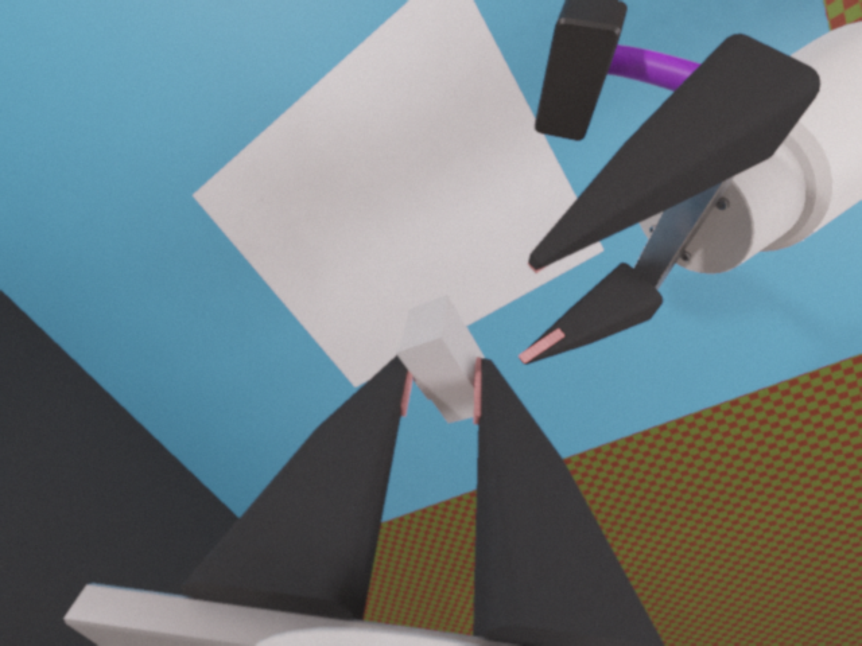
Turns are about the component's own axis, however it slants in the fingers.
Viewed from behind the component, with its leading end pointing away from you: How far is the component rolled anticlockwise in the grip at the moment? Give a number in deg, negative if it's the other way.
31
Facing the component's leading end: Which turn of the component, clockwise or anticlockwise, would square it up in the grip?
Anticlockwise
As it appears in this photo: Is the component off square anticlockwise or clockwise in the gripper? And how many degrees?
31 deg anticlockwise
